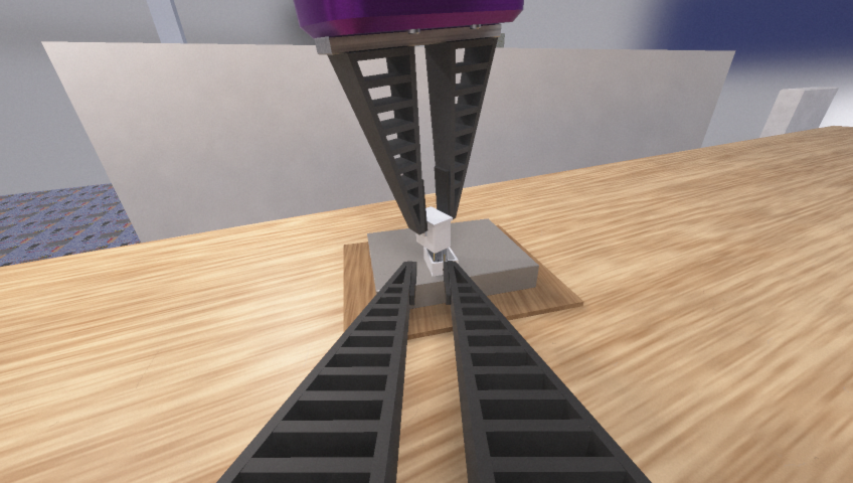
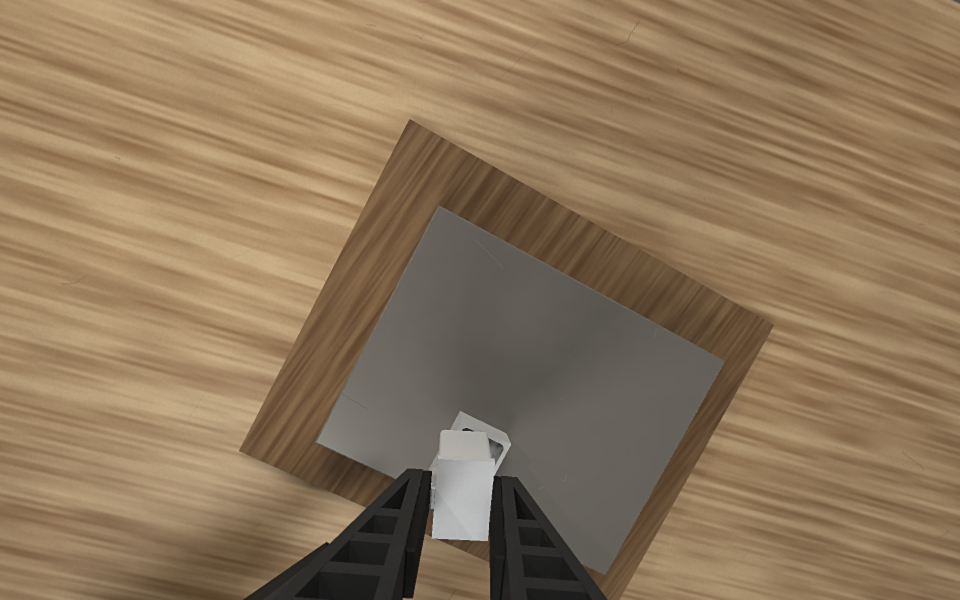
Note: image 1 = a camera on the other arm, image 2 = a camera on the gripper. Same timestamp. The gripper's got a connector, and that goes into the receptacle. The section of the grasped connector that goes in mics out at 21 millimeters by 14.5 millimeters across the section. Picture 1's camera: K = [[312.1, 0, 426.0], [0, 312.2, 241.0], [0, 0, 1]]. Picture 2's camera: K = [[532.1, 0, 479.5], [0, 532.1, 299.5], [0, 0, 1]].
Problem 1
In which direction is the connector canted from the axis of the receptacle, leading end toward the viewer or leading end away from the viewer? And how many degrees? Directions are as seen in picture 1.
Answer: 4° away

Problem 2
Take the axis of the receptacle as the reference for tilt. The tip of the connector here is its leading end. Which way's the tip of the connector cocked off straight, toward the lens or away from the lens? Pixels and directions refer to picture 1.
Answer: Away

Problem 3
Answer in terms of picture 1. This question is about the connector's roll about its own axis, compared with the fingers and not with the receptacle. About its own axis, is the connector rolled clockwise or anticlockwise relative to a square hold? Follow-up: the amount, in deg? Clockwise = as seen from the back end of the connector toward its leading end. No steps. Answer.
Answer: 0°

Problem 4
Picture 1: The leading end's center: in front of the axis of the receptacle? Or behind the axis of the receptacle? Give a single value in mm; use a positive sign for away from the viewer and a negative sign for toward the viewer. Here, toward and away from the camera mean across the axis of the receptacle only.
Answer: 1.0

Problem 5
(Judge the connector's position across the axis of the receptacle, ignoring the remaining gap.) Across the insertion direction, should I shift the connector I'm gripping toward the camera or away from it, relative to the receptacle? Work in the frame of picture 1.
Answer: I should shift it toward the camera.

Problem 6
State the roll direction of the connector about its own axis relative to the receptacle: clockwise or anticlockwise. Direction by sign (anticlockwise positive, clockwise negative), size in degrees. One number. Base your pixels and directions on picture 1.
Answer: 24

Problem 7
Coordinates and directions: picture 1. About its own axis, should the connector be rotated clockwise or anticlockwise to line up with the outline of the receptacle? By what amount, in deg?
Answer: 24° clockwise
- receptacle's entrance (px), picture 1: [440, 253]
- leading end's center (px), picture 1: [433, 243]
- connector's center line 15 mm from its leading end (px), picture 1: [432, 224]
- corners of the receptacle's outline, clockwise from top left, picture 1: [425, 247], [446, 244], [455, 259], [433, 262]
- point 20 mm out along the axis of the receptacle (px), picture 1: [440, 226]
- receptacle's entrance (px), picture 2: [468, 465]
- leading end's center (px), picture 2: [461, 463]
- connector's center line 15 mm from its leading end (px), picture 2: [462, 487]
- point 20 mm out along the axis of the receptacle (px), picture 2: [474, 495]
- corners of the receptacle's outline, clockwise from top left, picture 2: [463, 426], [505, 446], [473, 504], [431, 485]
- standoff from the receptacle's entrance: 6.9 mm
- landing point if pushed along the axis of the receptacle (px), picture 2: [460, 454]
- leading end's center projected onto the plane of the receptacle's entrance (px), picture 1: [433, 252]

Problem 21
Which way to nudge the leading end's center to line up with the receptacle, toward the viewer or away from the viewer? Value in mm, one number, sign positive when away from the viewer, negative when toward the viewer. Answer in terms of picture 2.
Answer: 4.3

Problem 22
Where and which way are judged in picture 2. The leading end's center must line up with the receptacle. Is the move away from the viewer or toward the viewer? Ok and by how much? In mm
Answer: 4.3 mm away
